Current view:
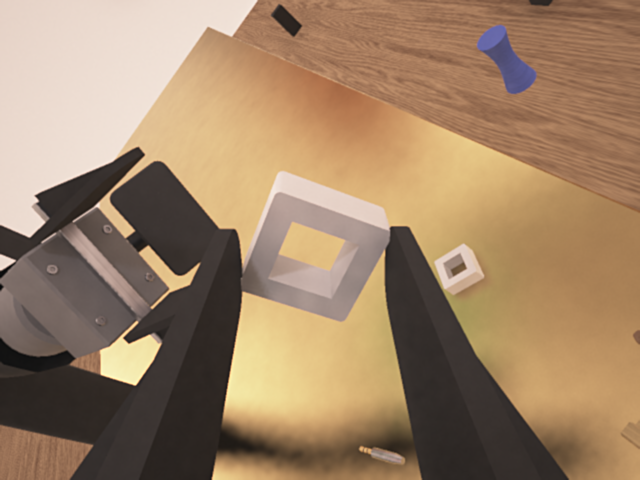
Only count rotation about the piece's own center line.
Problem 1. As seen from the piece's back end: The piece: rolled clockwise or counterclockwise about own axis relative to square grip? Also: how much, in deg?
Clockwise, 23°
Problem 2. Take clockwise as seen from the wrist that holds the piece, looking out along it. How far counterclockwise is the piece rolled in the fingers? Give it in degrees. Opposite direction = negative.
-23
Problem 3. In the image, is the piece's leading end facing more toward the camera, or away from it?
Away
